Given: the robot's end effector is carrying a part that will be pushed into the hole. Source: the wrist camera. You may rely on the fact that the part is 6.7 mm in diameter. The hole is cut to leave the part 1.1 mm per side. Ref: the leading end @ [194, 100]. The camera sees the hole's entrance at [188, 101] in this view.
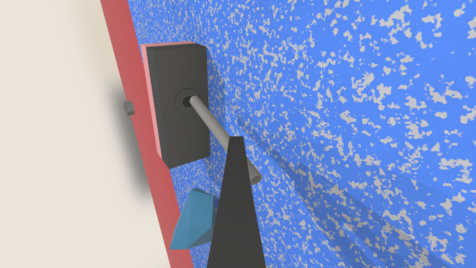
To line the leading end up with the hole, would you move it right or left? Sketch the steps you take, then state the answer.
Leading end at [194, 100], hole at [188, 101]
Gap along the axis ≈ 25.9 mm
Pushed straight in, it lands at [179, 89]
Its miss has a component of 7.5 px left
Scale that way ≈ 1.26 px/mm
Offset = 7.5 / 1.26 = 6.0 mm
Answer: Right
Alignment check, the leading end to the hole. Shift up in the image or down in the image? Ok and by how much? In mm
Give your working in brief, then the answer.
Leading end at [194, 100], hole at [188, 101]
Gap along the axis ≈ 25.9 mm
Pushed straight in, it lands at [179, 89]
Its miss has a component of 13.5 px up in the image
Scale that way ≈ 1.26 px/mm
Offset = 13.5 / 1.26 = 10.7 mm
Answer: 10.7 mm down
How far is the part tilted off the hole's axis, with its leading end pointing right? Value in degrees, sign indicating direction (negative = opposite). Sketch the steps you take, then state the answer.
Leading end at [194, 100]
50 mm back along its center line: [227, 142]
If it were straight, that would be at [235, 129]
The difference has a component of 7.4 px left
At about 1.68 px/mm, that's 7.4 / 1.68 = 4.4 mm
Its rear end leans asin(4.4 / 50) = 5° that way, so its leading end points right
Answer: 5
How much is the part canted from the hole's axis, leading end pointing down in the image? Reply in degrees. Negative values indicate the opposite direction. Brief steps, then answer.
Leading end at [194, 100]
50 mm back along its center line: [227, 142]
If it were straight, that would be at [235, 129]
The difference has a component of 12.2 px down in the image
At about 1.66 px/mm, that's 12.2 / 1.66 = 7.3 mm
Its rear end leans asin(7.3 / 50) = 8° that way, so its leading end points up in the image
Answer: -8
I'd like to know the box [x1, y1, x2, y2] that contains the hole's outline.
[182, 96, 193, 107]
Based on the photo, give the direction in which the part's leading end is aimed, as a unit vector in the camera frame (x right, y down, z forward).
[-0.47, -0.55, 0.69]
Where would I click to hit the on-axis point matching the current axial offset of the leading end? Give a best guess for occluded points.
[203, 113]
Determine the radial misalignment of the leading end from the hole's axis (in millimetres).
12.2
